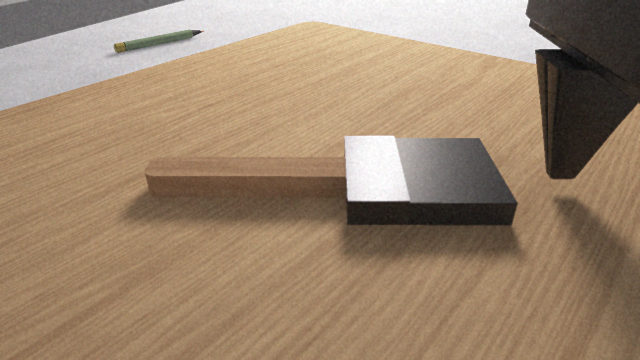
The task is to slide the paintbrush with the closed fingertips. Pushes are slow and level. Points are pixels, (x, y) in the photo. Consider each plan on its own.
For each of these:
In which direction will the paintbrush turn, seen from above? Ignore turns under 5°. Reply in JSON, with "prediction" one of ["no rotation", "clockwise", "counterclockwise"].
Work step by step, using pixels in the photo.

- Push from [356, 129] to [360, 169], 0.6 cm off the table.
Center of mass: [360, 176]
The line of the push goes through the center of mass.
That leaves almost no lever to turn it.
Answer: {"prediction": "no rotation"}

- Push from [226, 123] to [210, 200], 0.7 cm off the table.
Center of mass: [360, 176]
Looking along the push, its line passes 7.0 cm right of the center of mass.
Pushing on the right turns it counterclockwise.
Answer: {"prediction": "counterclockwise"}
